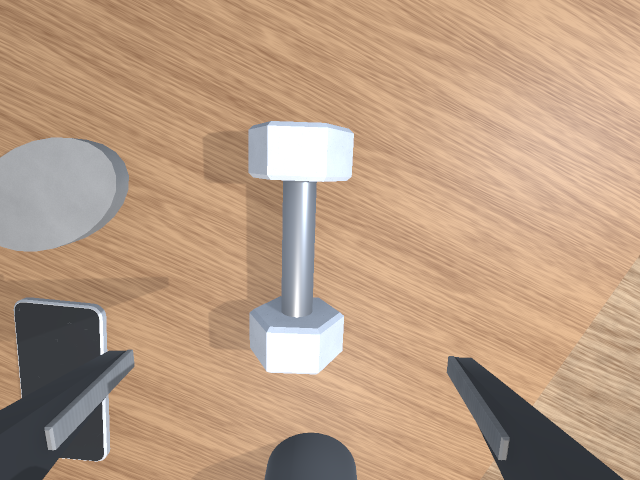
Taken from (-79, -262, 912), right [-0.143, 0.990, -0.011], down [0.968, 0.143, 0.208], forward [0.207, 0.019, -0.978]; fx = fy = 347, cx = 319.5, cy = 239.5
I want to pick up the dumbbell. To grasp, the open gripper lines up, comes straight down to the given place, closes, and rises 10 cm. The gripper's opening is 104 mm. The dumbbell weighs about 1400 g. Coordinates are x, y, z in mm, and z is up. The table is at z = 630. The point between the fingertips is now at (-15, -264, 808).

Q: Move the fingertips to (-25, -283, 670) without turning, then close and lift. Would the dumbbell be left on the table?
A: Yes.
